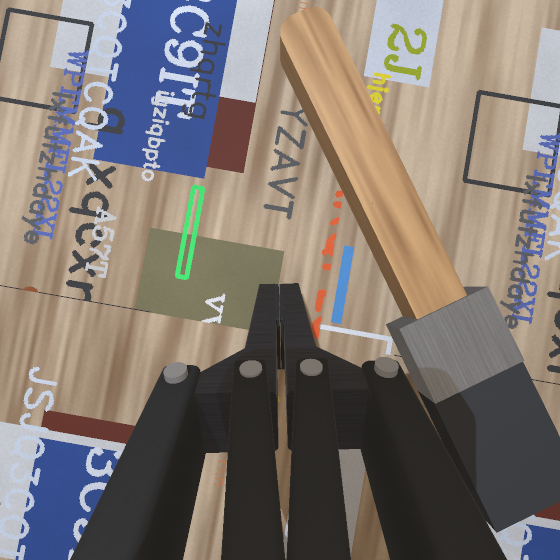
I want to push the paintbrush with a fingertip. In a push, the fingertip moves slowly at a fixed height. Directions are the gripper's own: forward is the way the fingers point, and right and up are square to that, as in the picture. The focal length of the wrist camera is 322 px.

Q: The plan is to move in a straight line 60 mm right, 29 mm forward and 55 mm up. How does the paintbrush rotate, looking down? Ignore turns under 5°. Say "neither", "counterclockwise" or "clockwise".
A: clockwise

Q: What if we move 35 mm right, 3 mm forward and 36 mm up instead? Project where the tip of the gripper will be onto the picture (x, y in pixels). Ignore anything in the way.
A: [395, 194]

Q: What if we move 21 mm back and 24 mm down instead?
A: [282, 408]
